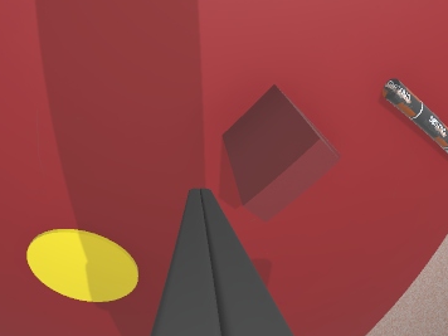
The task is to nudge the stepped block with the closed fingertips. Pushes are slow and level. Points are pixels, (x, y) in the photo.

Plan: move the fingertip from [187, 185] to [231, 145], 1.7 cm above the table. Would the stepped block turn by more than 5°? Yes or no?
Yes
